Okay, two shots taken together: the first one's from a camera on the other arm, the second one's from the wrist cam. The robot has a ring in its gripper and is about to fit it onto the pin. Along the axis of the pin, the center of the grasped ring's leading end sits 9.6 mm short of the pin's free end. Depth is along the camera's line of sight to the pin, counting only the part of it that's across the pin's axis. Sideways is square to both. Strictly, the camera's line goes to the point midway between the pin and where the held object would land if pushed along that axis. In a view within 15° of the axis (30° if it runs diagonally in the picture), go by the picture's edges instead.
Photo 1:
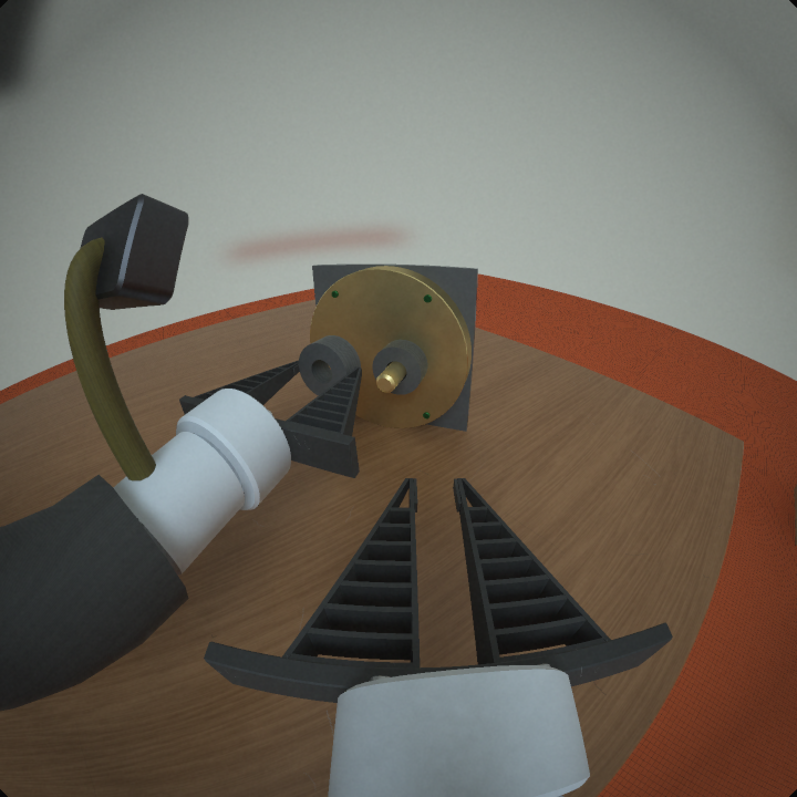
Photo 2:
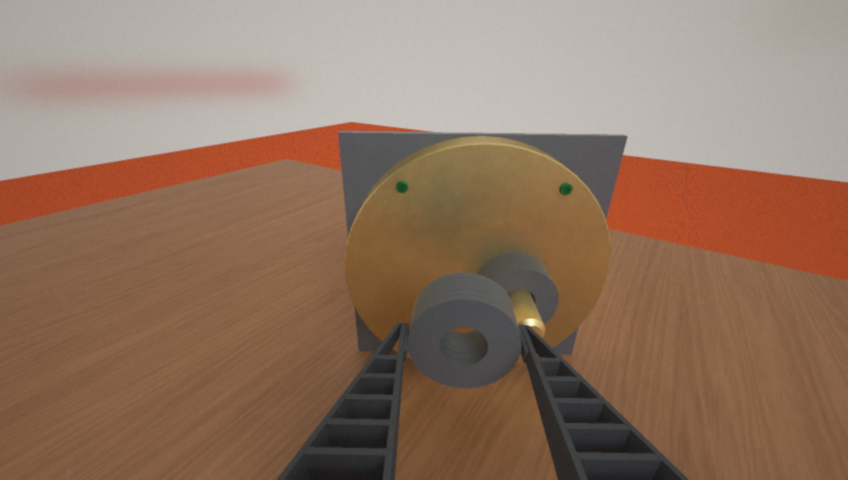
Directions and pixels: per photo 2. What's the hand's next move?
Tilt the ring's tail end 3° right and 3° farther from the camera, pivoting on its leading end. Move the ring 25 mm right and 26 mm farther from the camera. Then push it straight on.
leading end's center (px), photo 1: (336, 362)
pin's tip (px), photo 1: (384, 384)
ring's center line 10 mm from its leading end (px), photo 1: (328, 367)
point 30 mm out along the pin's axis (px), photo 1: (366, 405)
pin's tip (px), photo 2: (529, 334)
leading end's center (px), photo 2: (462, 315)
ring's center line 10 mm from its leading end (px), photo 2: (463, 331)
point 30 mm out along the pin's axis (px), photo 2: (550, 390)
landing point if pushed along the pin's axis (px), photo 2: (460, 301)
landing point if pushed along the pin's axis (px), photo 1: (343, 357)
